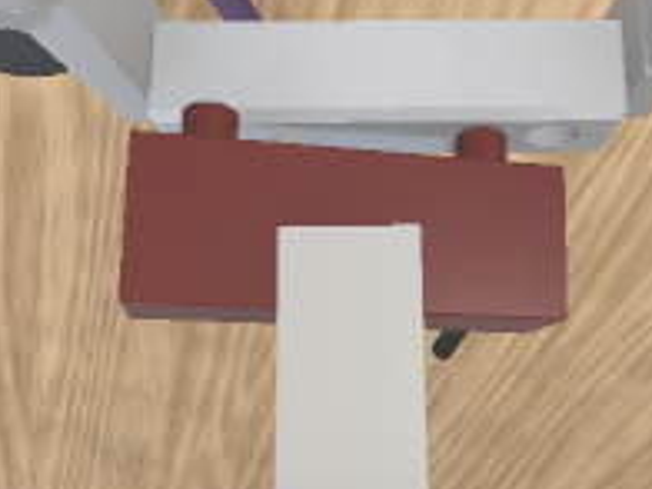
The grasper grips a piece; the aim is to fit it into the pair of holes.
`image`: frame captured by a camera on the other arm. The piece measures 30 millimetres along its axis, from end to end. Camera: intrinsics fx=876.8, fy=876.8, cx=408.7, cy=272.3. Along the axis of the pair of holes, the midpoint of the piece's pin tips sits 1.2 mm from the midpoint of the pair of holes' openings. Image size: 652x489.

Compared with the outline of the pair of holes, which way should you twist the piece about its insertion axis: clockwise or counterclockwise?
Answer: Twist it counterclockwise.
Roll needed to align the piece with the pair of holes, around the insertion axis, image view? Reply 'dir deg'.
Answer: ccw 12
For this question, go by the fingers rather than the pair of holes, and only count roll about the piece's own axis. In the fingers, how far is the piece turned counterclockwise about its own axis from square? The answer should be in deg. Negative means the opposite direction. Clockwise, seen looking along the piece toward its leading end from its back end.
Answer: -11
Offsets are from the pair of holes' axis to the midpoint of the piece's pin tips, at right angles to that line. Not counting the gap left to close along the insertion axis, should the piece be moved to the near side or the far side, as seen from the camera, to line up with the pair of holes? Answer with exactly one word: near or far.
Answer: far
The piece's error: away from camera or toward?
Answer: Toward the camera.
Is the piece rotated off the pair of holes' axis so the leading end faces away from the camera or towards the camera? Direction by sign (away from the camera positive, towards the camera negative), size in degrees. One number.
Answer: -2
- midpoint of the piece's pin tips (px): (350,122)
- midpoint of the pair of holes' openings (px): (426,137)
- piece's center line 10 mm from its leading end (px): (349,187)
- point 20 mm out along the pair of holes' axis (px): (428,258)
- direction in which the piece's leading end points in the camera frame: [0.01, -0.98, 0.19]
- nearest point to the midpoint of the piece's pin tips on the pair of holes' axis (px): (426,144)
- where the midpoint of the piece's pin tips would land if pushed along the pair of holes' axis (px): (350,114)
